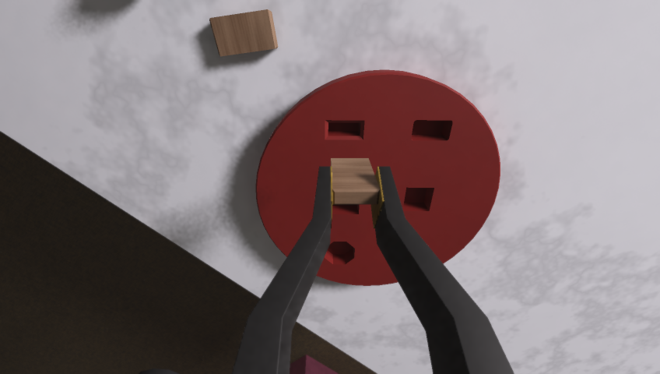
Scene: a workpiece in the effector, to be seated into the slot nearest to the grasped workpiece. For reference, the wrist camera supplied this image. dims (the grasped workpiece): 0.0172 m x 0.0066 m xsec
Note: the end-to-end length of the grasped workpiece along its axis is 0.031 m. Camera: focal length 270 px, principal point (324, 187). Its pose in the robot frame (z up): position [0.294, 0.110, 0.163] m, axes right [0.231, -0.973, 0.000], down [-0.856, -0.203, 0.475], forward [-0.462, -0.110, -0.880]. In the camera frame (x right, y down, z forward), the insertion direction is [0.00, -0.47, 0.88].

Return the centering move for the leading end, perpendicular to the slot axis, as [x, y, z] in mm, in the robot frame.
[6.1, 1.7, 0.0]
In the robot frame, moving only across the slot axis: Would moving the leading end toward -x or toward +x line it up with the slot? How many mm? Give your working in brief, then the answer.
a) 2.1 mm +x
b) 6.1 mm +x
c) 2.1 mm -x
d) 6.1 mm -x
Move to the right ≈ 1.2 mm, along [0.45, -0.89, 0.00]
Move further from the camera ≈ -6.2 mm, along [-0.89, -0.45, 0.00]
x: 1.2 × 0.45 + -6.2 × -0.89 = 6.1 mm
Answer: b
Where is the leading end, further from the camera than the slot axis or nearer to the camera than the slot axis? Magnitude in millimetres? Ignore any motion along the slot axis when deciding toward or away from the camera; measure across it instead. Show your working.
Leading end at (349, 164), slot at (344, 130)
Gap along the axis ≈ 33.2 mm
Pushed straight in, it lands at (344, 141)
Its miss has a component of 10.5 px further from the camera
Scale that way ≈ 1.7 px/mm
Offset = 10.5 / 1.7 = 6.2 mm
Answer: further, 6.2 mm
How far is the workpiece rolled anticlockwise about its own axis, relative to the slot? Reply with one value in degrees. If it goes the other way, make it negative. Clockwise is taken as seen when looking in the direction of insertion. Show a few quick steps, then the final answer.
Across its leading end, its midline runs from (332, 164) to (365, 164)
Matched to the slot, that would run from (332, 164) to (365, 164)
So it's rolled about 0°
Answer: 0
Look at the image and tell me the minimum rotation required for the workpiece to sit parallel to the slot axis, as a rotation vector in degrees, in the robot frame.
[0, 0, 0]
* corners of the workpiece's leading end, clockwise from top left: (332, 159), (366, 159), (365, 169), (332, 169)
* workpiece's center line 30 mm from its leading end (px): (355, 196)
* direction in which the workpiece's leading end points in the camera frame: [0.00, -0.47, 0.88]
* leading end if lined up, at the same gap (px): (349, 151)
